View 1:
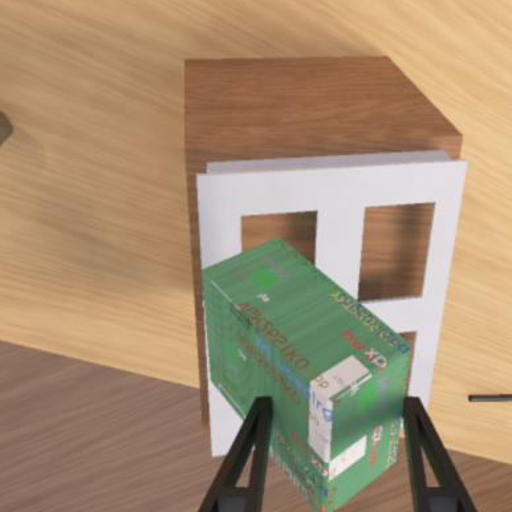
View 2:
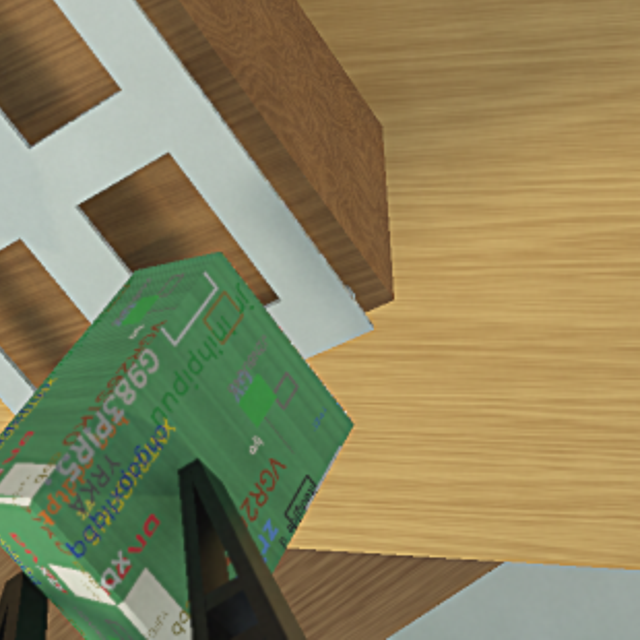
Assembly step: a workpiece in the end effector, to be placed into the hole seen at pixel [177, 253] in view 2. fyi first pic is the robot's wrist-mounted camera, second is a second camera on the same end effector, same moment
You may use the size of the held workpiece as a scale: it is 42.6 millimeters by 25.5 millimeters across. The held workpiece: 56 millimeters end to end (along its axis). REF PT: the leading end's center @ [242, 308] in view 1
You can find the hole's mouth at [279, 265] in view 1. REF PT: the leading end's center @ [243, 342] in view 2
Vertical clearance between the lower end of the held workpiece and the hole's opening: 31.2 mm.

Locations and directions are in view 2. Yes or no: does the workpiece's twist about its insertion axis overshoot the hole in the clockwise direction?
No

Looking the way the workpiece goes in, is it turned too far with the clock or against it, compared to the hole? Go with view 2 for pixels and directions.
Against it

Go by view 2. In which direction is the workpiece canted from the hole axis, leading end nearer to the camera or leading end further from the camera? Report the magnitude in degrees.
19.7° nearer

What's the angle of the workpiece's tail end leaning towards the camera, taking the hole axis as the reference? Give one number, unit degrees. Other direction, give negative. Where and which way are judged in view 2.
-19.7

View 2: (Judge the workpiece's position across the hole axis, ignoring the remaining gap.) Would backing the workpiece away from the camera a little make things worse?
No

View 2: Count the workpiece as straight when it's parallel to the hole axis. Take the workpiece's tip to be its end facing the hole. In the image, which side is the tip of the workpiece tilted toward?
Right

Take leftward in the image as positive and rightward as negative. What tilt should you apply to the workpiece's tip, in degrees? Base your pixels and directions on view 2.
19.7°

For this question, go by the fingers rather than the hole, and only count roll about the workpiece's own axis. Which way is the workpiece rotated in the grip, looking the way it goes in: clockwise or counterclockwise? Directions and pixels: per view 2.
clockwise

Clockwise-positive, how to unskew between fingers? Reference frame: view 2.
-3.0°

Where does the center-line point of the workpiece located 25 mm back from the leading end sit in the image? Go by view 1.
[292, 358]

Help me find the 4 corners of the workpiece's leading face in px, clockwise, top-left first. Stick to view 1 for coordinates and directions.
[202, 269], [274, 238], [275, 340], [211, 375]

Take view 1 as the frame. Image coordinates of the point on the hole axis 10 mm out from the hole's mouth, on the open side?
[283, 282]

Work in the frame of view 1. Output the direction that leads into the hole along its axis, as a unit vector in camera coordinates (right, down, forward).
[-0.22, -0.44, 0.87]

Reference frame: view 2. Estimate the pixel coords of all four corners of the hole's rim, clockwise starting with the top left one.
[74, 206], [168, 151], [281, 301], [186, 346]

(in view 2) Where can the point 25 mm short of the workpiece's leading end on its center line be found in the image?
[174, 442]

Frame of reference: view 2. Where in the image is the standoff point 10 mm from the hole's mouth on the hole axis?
[170, 278]

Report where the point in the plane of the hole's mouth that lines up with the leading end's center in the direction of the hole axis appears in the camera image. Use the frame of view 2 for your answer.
[257, 254]

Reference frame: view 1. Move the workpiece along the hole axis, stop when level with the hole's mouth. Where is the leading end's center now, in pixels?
[235, 248]

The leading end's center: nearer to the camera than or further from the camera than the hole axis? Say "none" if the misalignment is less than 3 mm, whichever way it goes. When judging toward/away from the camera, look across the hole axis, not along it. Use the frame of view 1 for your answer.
nearer

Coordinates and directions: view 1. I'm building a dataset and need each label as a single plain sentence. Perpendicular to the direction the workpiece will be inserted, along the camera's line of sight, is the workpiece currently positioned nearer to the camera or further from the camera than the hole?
It is positioned nearer to the camera.

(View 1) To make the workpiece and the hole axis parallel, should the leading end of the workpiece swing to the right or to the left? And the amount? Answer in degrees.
27.2° right
